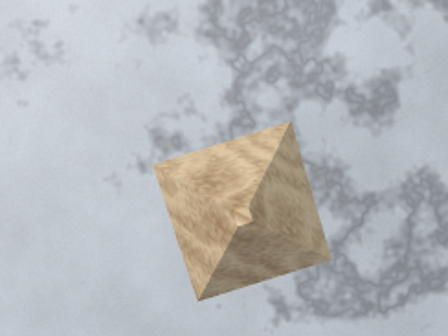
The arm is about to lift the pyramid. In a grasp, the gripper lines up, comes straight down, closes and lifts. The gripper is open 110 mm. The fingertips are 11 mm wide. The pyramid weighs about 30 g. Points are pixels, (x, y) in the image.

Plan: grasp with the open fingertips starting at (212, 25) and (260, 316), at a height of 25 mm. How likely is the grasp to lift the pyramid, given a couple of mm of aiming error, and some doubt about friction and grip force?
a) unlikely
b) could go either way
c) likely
b
